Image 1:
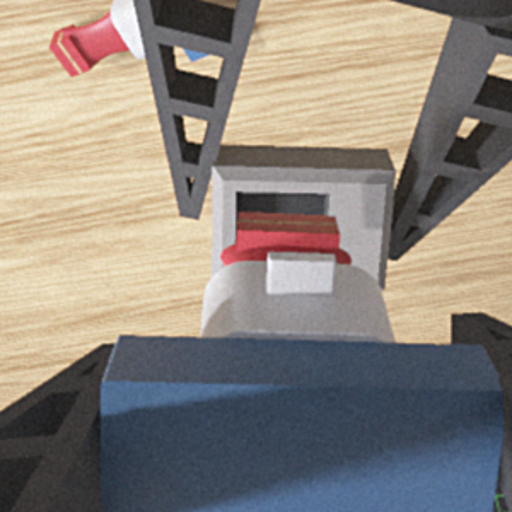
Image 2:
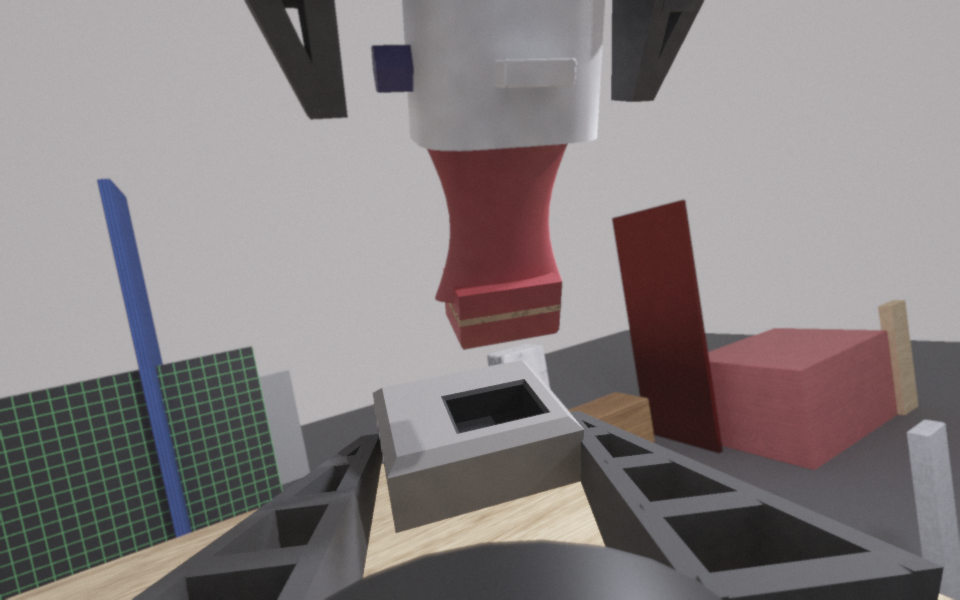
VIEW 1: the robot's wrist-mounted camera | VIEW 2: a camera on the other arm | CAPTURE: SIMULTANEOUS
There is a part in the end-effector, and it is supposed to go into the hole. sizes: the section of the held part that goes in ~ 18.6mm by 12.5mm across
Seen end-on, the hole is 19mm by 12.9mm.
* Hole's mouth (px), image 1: (281, 222)
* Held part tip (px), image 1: (285, 242)
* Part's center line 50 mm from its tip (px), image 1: (297, 384)
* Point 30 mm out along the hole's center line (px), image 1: (284, 294)
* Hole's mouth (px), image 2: (493, 404)
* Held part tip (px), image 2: (500, 325)
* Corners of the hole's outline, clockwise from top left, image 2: (444, 397), (522, 381), (545, 411), (459, 430)
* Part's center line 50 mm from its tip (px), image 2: (500, 20)
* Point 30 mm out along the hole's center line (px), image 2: (488, 274)
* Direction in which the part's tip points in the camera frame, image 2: [0.02, 0.89, 0.46]
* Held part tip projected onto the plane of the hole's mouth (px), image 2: (503, 420)
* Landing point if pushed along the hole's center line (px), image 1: (282, 196)
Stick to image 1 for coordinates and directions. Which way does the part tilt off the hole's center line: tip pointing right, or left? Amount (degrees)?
Left, 1°
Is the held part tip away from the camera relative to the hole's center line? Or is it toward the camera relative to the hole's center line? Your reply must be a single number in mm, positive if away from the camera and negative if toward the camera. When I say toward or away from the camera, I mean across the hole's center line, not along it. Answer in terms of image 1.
-6.4
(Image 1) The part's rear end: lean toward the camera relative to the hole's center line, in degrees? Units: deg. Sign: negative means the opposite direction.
6
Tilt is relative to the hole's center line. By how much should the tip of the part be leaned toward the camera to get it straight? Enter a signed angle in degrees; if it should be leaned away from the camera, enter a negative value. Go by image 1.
6°
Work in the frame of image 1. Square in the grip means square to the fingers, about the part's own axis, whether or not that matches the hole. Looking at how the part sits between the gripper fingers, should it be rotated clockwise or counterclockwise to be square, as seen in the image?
Counterclockwise
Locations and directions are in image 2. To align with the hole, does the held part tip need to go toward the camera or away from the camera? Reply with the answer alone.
Away
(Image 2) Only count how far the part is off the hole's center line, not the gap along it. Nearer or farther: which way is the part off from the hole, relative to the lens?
Nearer
